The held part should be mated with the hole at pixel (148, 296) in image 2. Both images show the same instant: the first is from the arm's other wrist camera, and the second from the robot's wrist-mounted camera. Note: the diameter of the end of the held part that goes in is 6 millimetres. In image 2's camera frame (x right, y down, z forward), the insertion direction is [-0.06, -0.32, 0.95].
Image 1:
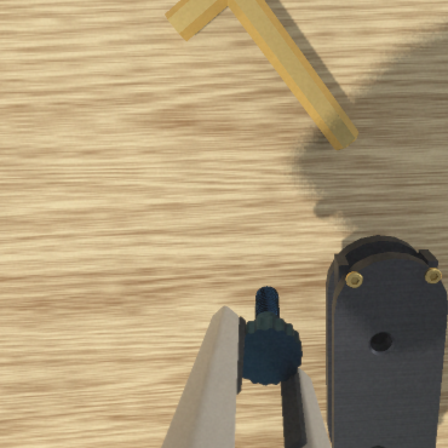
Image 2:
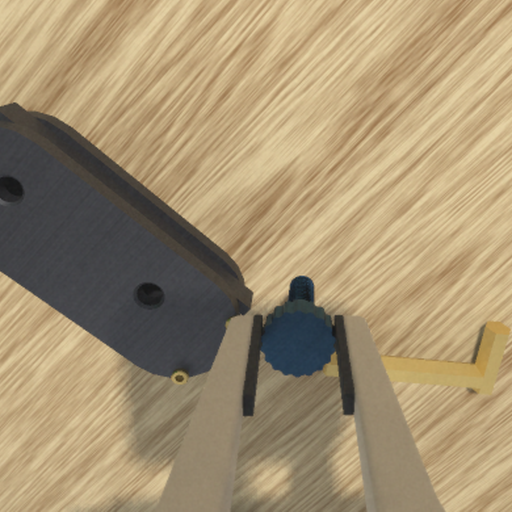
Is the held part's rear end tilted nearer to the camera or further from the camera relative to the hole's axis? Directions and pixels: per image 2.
Nearer
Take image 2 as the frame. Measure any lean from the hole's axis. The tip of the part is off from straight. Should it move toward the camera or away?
toward
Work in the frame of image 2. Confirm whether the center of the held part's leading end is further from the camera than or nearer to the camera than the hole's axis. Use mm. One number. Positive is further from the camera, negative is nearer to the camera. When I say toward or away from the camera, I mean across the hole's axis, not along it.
-19
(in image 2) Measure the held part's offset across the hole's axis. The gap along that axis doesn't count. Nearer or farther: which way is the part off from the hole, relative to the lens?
Nearer
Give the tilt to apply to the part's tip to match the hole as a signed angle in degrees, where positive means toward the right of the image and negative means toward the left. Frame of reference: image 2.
-3°
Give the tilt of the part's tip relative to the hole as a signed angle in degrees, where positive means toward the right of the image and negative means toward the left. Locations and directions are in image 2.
+3°
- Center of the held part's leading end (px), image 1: [267, 295]
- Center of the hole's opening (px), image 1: [381, 343]
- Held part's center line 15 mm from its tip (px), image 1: [267, 329]
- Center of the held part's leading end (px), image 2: [302, 286]
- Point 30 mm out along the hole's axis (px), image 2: [108, 371]
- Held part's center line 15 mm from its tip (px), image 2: [299, 318]
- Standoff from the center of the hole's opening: 11 mm
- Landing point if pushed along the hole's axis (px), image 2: [301, 266]
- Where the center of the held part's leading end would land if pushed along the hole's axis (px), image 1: [266, 278]
